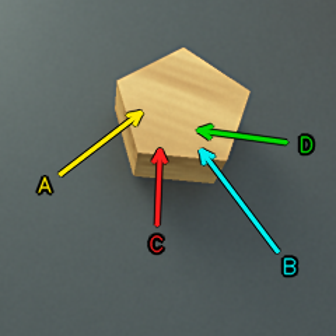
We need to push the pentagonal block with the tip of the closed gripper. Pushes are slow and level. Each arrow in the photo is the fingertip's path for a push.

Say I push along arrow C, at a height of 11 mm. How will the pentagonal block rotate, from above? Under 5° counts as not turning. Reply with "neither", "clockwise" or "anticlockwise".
clockwise
